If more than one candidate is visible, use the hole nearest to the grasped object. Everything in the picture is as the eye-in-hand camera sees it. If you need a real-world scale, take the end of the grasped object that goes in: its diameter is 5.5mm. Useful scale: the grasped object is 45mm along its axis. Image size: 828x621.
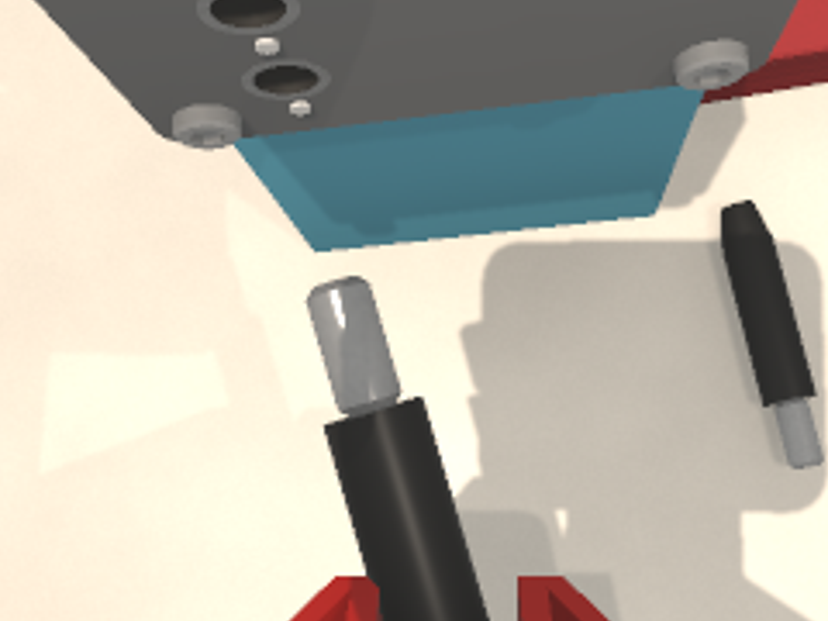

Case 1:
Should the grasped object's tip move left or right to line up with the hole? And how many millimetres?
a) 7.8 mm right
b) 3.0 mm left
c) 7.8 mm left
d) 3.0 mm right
b

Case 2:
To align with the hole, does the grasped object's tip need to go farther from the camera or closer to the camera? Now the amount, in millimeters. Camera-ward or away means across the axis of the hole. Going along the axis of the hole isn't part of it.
1.2 mm farther

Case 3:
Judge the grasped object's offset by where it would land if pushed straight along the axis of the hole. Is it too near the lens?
Yes

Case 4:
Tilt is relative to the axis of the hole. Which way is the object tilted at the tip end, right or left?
Left

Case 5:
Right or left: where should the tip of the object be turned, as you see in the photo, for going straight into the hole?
right

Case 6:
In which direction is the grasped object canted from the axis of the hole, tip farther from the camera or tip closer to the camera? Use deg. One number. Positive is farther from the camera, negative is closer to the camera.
-9

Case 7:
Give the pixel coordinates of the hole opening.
[286, 80]

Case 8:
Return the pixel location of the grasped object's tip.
[334, 282]

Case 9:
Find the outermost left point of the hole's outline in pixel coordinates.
[252, 81]

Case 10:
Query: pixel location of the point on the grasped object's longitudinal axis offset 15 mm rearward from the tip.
[386, 457]

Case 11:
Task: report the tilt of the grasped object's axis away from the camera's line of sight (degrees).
84

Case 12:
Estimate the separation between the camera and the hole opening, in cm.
9.3 cm

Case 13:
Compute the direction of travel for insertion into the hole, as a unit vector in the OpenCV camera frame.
[-0.08, -0.98, 0.21]

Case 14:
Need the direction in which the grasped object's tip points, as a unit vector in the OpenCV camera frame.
[-0.29, -0.96, 0.04]

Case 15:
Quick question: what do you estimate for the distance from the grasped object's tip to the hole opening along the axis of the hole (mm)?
18.7

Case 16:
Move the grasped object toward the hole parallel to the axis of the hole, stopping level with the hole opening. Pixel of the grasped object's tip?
[321, 72]
